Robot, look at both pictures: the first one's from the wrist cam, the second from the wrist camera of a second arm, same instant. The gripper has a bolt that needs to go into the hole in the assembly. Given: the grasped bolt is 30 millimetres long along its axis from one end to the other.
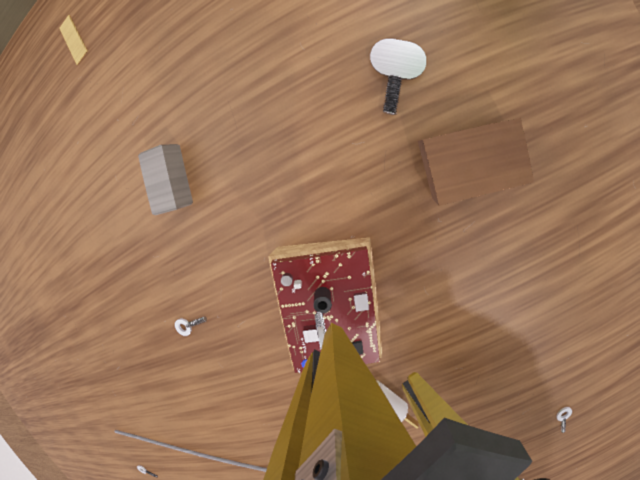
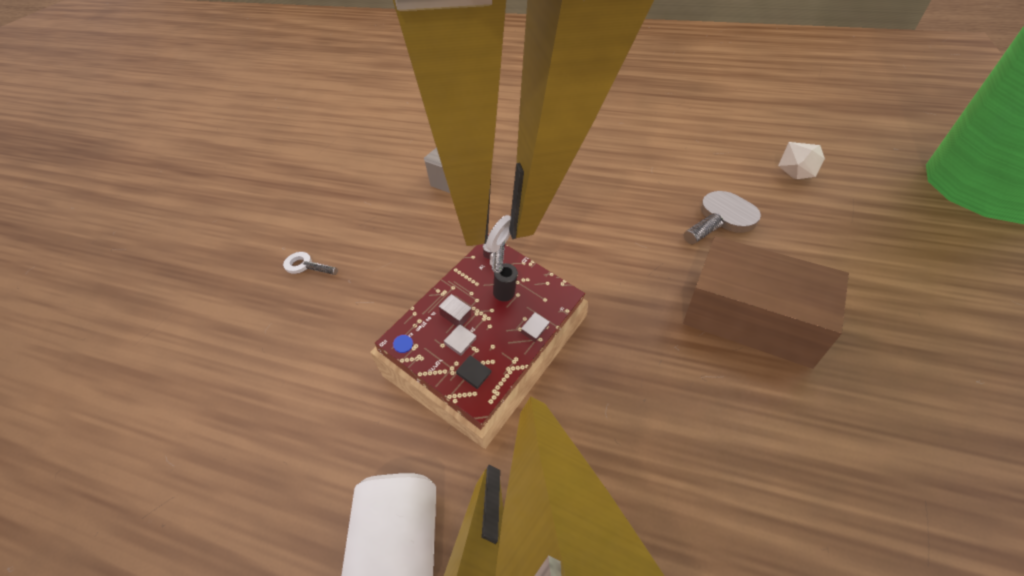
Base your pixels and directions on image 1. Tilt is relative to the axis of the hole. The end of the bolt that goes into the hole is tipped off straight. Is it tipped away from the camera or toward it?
toward
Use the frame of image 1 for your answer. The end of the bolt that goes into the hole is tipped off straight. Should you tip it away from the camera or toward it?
away
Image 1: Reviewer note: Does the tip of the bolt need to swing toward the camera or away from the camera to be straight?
The tip needs to swing 4.6° away from the camera.
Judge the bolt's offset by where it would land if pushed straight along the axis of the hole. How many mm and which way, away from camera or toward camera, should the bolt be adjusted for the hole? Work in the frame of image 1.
3.5 mm toward the camera.
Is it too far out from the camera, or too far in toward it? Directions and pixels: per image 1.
Too far out from the camera, 3.5 mm.
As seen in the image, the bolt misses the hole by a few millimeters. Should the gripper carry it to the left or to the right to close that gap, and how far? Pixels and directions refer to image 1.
To the right, 1.8 mm
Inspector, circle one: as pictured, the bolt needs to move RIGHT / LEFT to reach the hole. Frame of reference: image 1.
Right
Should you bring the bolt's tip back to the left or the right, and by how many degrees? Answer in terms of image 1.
The right, 4.8°
